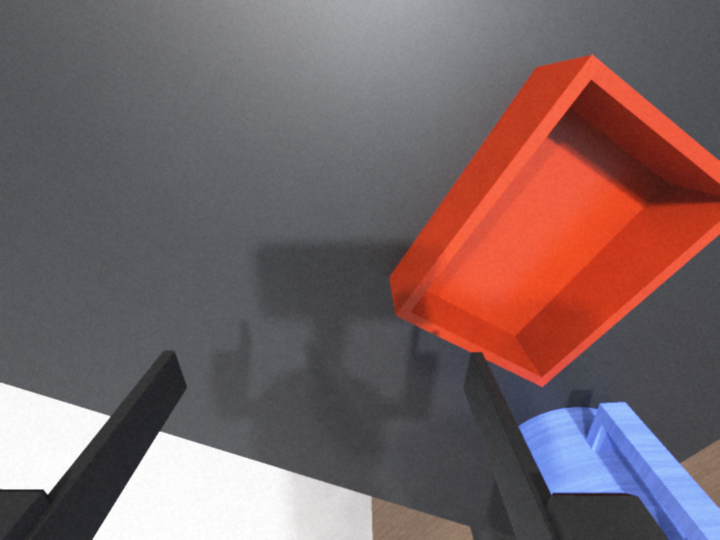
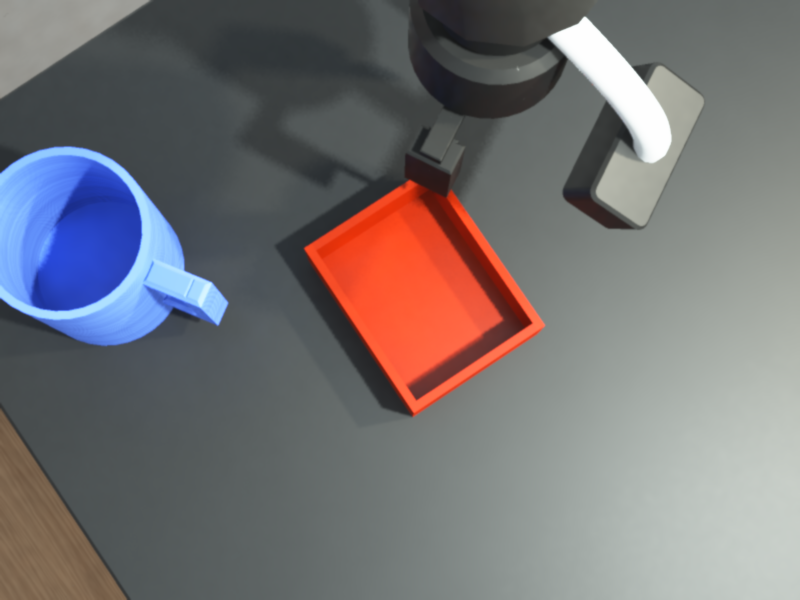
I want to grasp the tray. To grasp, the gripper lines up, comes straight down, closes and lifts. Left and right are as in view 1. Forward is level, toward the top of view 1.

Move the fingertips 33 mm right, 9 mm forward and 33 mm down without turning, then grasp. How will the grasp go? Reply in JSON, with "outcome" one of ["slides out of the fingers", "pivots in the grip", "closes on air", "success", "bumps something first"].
{"outcome": "closes on air"}
